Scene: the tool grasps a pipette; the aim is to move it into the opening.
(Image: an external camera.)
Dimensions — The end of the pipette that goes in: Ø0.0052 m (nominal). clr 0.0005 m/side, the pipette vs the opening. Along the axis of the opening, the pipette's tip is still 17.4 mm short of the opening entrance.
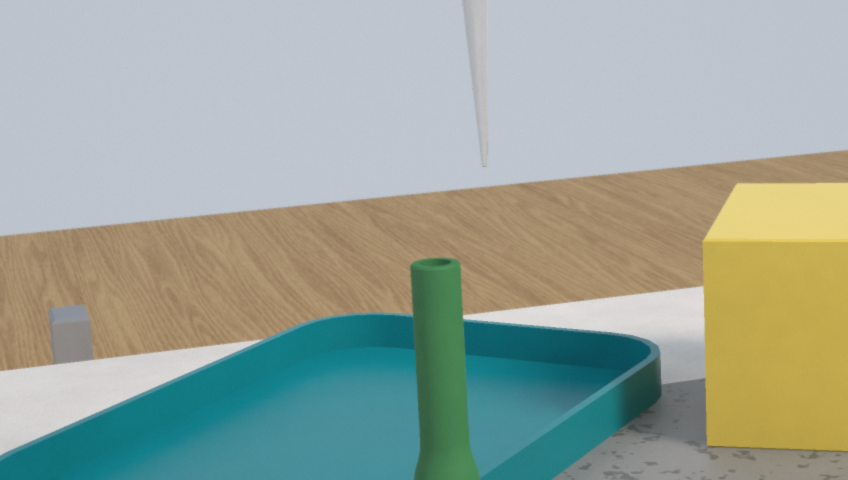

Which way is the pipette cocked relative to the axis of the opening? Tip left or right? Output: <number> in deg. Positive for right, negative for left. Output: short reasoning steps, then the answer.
Tip at (484, 166)
20 mm back along its center line: (478, 62)
If it were straight, that would be at (479, 62)
The difference has a component of 1.4 px left
At about 5.24 px/mm, that's 1.4 / 5.24 = 0.3 mm
Its tail end leans asin(0.3 / 20) = 1° that way, so its tip points right
Answer: 1
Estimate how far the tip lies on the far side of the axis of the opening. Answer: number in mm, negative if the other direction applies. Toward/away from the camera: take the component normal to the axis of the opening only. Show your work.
Tip at (484, 166), opening at (435, 262)
Gap along the axis ≈ 17.4 mm
Pushed straight in, it lands at (488, 254)
Its miss has a component of 5.7 px away from the camera
Scale that way ≈ 1.1 px/mm
Offset = 5.7 / 1.1 = 5.2 mm
Answer: 5.2
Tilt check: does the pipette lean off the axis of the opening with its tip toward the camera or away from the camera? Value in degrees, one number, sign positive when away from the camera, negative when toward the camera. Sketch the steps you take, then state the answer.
If it were straight, the pipette would be seen about 81° from end-on
It's seen about 82° from end-on
Its tail end leans 82 - 81 = 1° away from the camera, so its tip points toward the camera
Answer: -1
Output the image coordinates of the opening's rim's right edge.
(451, 261)
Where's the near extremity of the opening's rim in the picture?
(435, 266)
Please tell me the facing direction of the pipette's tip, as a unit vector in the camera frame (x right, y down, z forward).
[0.07, 0.98, 0.18]
